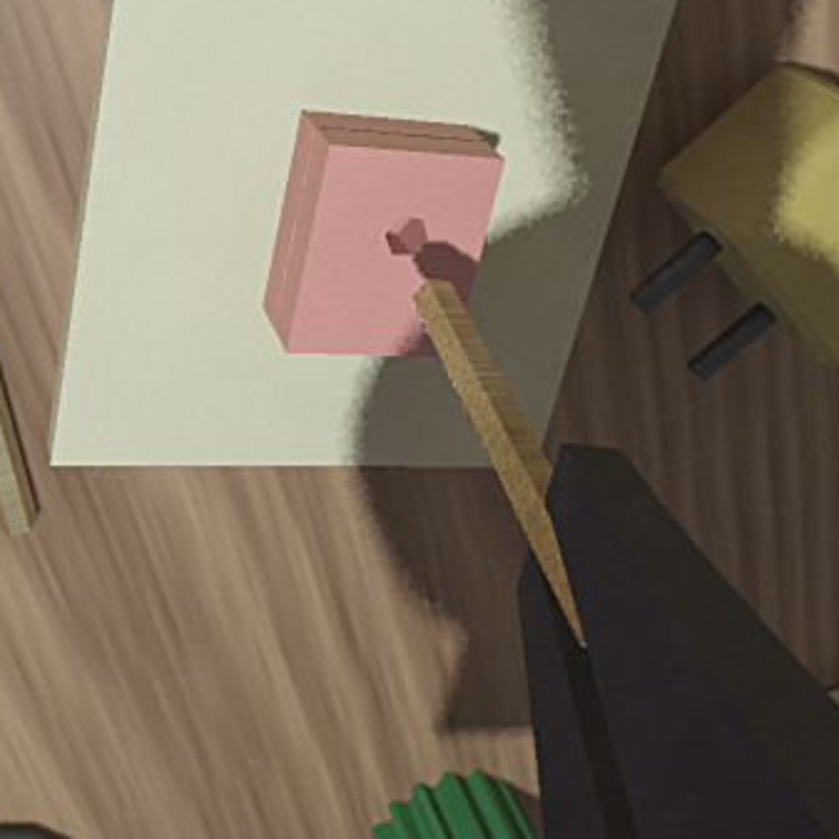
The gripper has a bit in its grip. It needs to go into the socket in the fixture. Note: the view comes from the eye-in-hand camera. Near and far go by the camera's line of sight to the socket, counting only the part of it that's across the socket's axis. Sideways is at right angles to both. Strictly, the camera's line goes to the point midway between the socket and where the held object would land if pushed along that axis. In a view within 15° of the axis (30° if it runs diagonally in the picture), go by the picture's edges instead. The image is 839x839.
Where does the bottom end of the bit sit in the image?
[433, 296]
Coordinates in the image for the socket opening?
[406, 236]
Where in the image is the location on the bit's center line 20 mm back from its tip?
[481, 389]
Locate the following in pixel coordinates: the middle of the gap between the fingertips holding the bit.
[564, 513]
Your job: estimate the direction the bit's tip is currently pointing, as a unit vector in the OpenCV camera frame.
[-0.16, -0.48, 0.86]
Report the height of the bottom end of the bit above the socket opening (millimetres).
15.3
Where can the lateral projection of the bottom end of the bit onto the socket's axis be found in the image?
[448, 287]
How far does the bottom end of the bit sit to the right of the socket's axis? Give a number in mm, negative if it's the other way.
-2.2
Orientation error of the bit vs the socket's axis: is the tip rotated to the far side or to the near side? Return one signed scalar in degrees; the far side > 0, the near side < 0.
0
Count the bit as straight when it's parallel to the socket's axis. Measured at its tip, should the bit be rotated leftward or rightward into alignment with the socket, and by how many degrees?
Leftward, 7°
